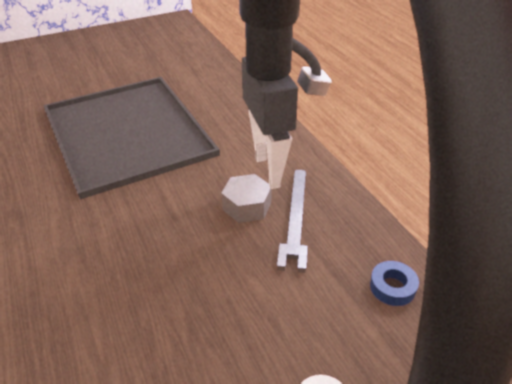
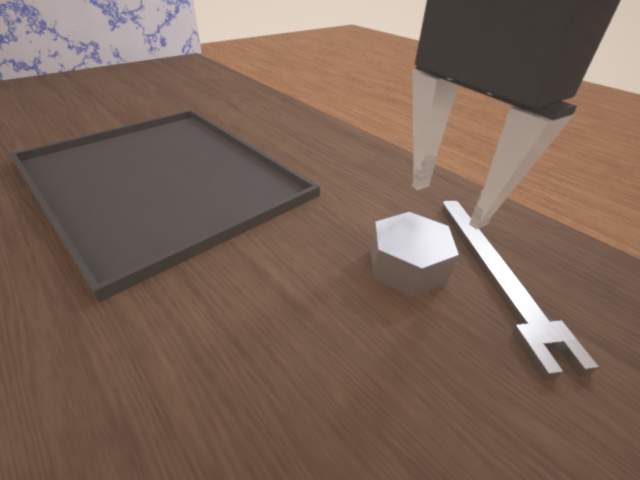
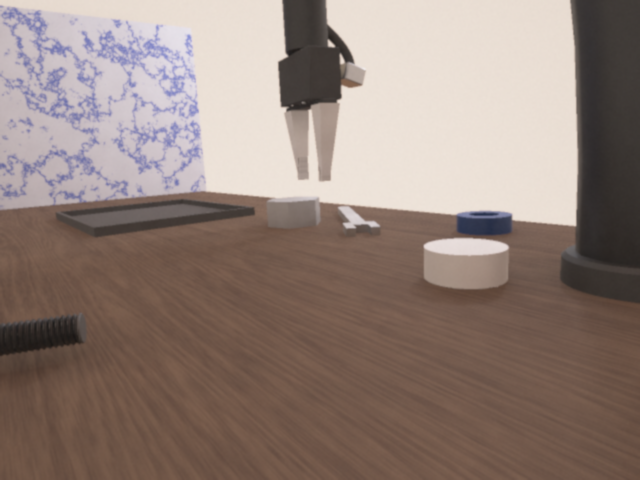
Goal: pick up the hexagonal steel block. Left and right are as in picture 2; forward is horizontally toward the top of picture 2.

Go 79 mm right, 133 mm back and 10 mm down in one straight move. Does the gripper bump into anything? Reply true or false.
false
